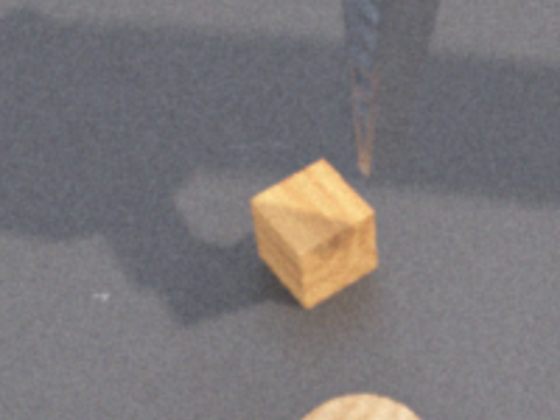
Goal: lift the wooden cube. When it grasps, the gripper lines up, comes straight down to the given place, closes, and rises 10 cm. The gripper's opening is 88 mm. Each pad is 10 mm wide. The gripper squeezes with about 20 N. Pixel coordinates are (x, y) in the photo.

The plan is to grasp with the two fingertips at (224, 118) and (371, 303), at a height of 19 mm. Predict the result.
It's held firmly, and lifts cleanly.
